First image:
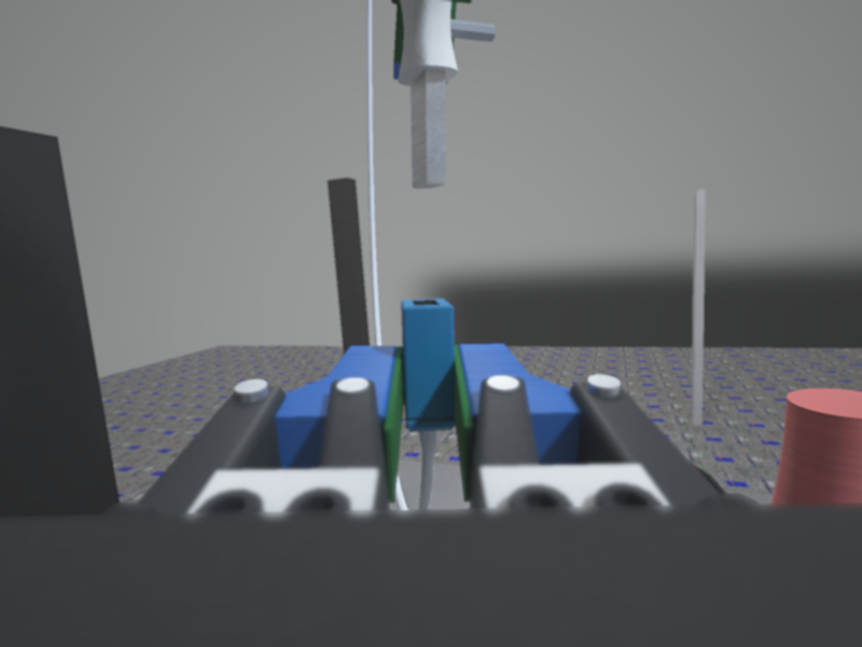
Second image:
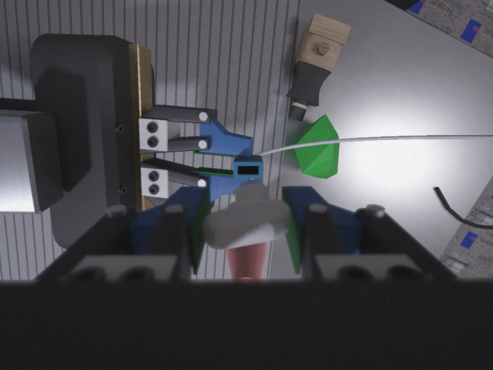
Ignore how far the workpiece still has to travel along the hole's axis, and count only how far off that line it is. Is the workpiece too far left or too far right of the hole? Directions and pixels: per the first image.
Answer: right
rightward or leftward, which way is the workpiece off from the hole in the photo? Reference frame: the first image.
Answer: rightward
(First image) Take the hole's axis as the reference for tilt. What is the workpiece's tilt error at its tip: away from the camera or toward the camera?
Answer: The tip is off by 4° away from the camera.
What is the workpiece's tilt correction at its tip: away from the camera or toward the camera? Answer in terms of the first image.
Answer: The tip needs 4° toward the camera.
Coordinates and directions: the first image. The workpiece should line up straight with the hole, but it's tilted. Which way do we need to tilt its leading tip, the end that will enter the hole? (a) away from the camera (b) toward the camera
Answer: b
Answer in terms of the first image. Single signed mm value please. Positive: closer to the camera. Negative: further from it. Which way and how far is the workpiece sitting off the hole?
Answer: -2.0
